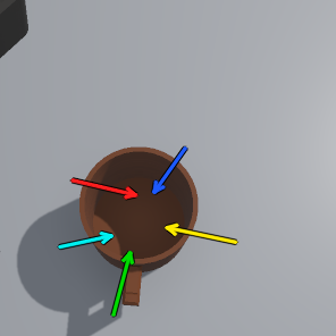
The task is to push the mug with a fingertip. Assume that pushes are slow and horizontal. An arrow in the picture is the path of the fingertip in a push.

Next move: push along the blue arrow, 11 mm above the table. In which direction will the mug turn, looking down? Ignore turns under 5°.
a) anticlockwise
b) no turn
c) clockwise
b
